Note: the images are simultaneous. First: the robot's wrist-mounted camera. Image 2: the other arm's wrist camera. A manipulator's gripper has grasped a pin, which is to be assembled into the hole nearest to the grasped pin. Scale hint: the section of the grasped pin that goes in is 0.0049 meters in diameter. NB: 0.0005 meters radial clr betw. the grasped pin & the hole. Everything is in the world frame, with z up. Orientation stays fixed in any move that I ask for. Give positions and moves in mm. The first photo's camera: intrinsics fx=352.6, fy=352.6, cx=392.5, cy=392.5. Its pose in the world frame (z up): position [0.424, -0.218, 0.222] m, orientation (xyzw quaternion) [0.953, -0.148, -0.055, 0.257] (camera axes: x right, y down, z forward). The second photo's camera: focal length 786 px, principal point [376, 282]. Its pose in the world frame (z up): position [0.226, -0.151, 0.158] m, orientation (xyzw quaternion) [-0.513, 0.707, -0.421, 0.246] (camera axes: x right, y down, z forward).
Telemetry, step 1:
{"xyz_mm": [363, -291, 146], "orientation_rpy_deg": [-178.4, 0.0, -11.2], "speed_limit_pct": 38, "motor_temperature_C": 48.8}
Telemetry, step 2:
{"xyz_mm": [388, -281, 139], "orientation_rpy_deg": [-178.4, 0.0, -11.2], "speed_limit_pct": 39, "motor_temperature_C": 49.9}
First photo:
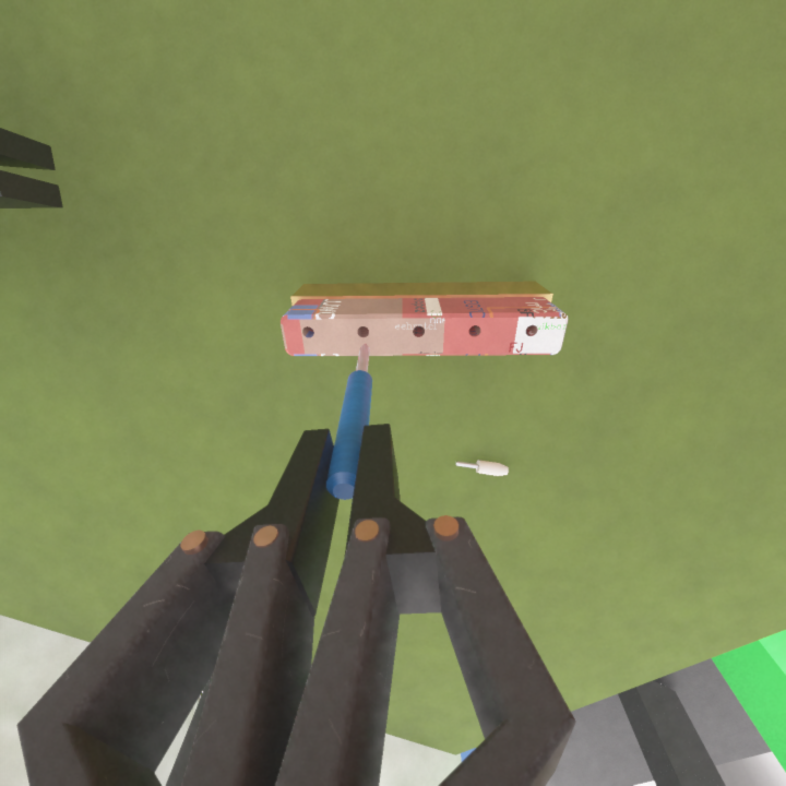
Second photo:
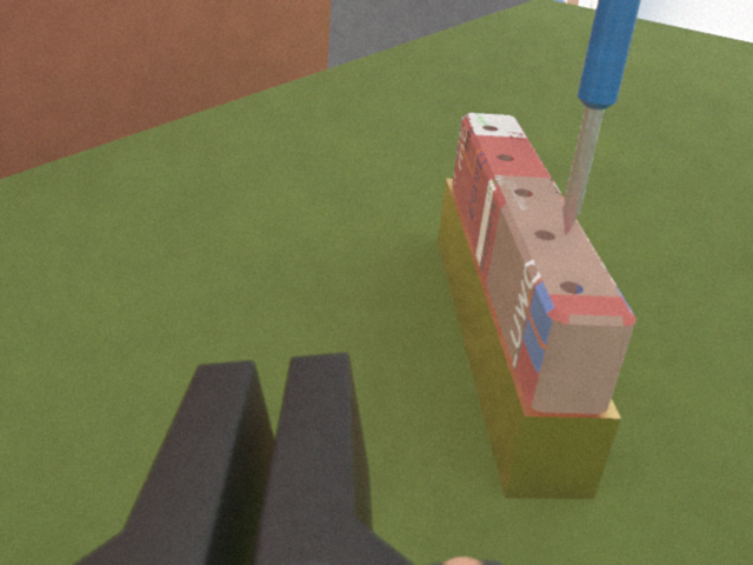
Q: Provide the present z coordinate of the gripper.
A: 139 mm
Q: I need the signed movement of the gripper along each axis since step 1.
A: [25, 10, -7]
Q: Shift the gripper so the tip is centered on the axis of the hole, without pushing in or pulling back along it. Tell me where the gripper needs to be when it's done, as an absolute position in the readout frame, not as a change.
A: [389, -275, 139]
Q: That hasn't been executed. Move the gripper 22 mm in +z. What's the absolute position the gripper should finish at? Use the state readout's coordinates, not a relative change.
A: [388, -281, 161]
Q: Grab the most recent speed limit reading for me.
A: 39%
